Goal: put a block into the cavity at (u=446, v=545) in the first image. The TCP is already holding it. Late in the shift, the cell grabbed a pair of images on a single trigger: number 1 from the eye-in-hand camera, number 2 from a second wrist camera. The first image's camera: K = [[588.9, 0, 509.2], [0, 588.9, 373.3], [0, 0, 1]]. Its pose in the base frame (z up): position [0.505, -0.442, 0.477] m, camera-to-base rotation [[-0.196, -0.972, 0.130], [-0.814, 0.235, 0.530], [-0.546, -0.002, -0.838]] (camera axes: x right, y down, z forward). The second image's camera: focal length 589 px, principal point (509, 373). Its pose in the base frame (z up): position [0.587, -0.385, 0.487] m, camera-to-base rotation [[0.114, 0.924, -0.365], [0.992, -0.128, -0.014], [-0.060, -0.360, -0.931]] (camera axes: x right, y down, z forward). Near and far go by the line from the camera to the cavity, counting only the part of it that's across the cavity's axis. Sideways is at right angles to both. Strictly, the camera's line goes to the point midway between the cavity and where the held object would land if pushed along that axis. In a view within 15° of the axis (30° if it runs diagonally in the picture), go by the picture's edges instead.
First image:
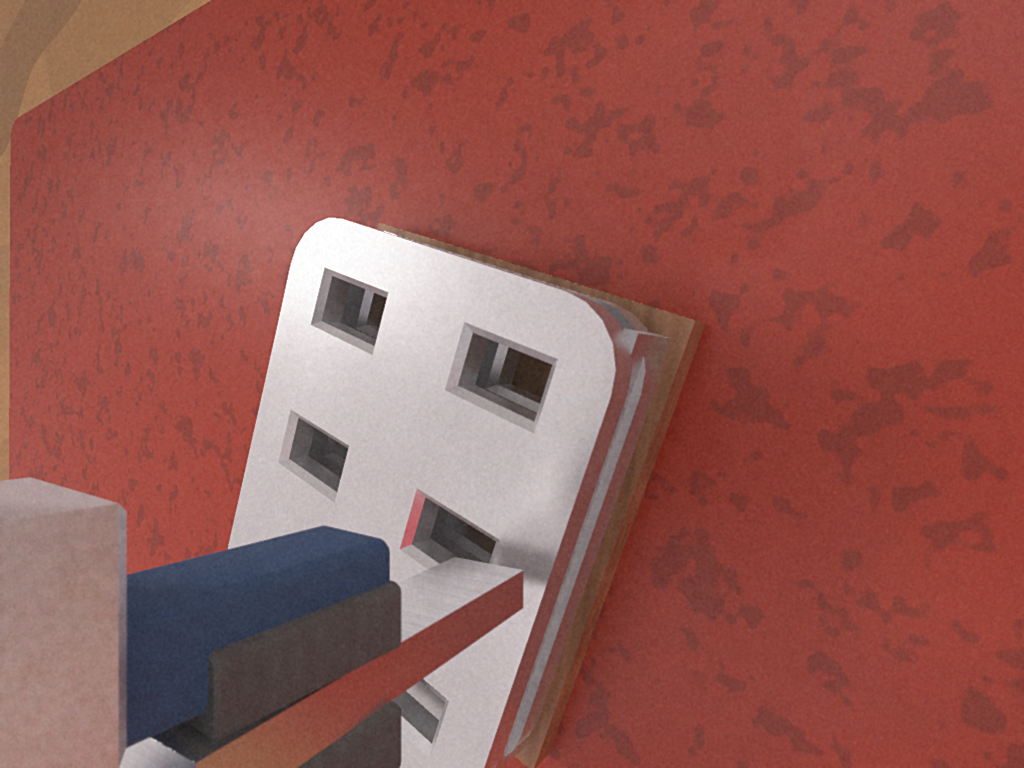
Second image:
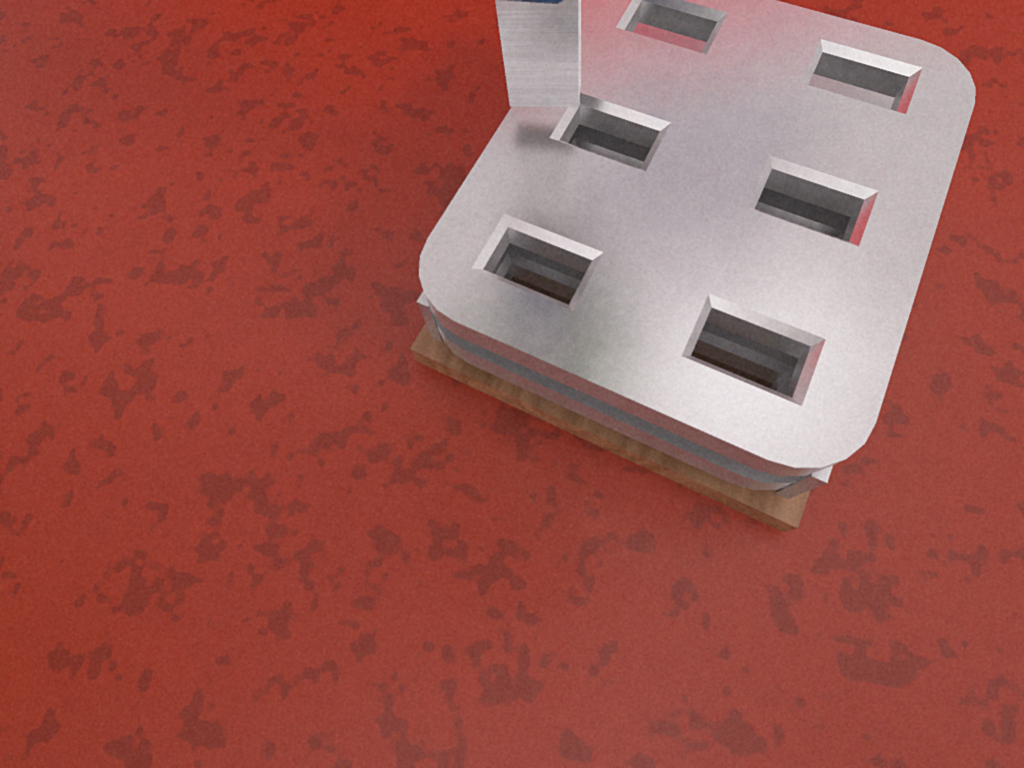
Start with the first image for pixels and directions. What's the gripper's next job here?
Swing the block's back end 3° away from the viewer, pivoting on its tip. Turn it 20° clockwise, as seen from its back end. Shift the block 9.7 mm toward the top of the picture and 12.1 mm away from the viewer. Then slide it straight in.
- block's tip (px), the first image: (487, 581)
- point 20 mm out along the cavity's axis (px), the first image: (377, 571)
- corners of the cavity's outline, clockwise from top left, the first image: (420, 498), (491, 543), (475, 594), (406, 546)
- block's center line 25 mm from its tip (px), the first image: (400, 631)
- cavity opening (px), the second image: (610, 130)
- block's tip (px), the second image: (545, 94)
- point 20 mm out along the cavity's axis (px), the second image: (620, 55)
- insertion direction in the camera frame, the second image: [0.06, 0.36, 0.93]
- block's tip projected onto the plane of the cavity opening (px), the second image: (545, 117)
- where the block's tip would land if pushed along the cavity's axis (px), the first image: (506, 572)
